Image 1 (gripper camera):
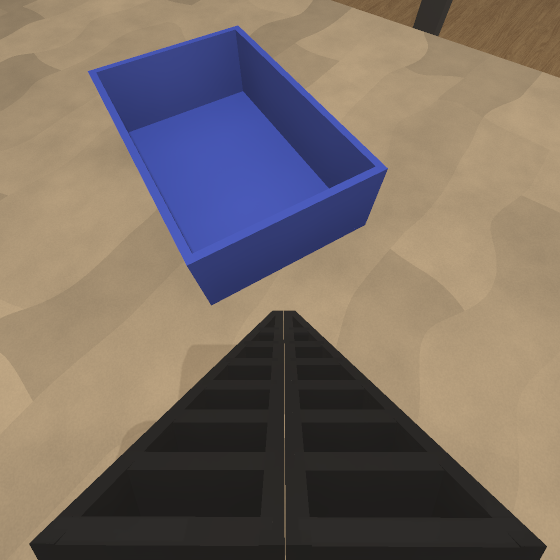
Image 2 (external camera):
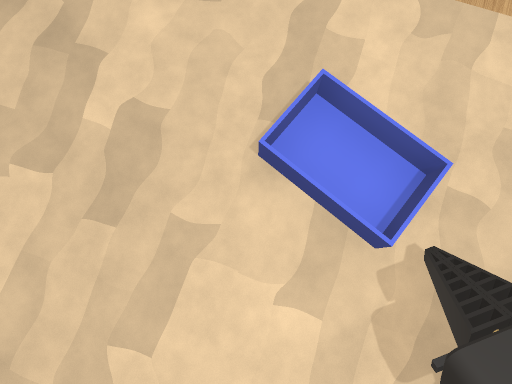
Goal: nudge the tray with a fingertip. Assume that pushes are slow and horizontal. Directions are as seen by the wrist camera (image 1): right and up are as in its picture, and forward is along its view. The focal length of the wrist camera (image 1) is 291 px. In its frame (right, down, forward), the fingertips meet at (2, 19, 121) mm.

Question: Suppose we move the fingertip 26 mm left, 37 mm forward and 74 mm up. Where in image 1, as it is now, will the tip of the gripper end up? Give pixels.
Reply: (235, 178)

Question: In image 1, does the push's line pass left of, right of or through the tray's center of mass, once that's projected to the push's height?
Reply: Through it

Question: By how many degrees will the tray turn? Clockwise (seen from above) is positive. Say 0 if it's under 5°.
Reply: 0
